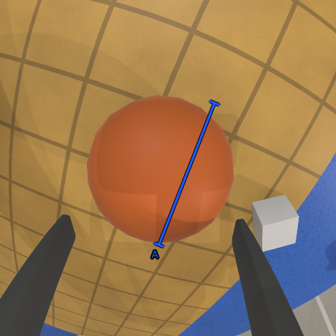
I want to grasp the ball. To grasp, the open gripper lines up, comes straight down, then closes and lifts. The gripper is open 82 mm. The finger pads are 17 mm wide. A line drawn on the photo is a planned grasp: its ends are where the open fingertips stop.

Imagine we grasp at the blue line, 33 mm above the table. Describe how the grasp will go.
It's held firmly, and lifts cleanly.
